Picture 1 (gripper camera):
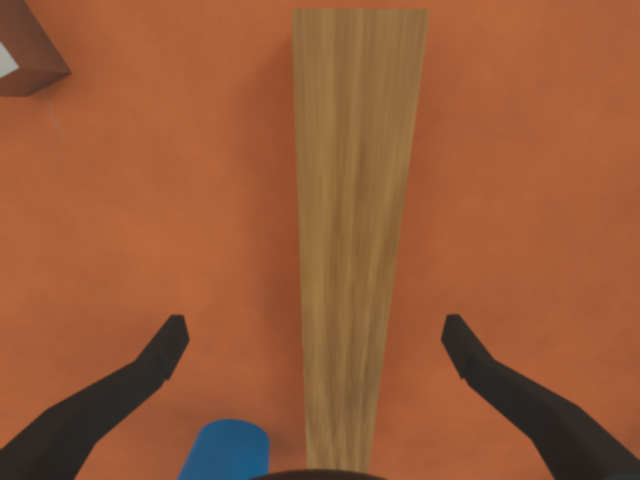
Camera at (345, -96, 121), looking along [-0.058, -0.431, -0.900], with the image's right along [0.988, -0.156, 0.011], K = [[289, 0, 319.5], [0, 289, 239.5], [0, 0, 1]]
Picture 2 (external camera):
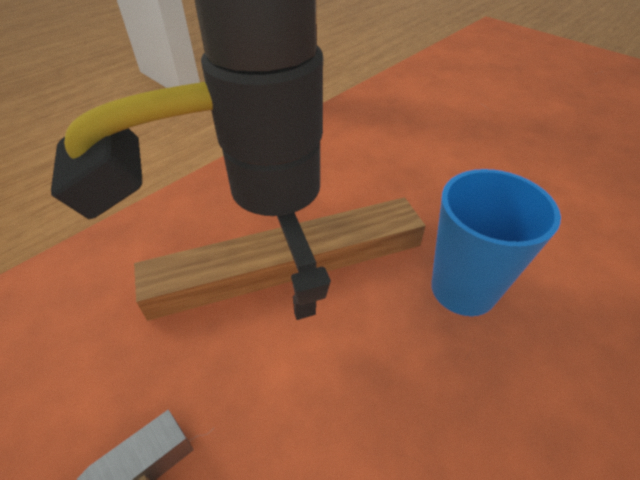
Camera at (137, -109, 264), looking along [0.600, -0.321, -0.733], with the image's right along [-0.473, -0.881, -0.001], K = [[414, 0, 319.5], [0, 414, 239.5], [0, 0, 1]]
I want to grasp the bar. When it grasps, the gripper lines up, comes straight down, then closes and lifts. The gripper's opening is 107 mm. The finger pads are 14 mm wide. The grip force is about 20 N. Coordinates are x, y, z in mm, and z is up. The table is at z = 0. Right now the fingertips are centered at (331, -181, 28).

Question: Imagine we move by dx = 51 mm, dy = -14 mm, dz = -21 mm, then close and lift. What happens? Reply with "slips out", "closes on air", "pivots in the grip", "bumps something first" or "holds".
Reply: bumps something first
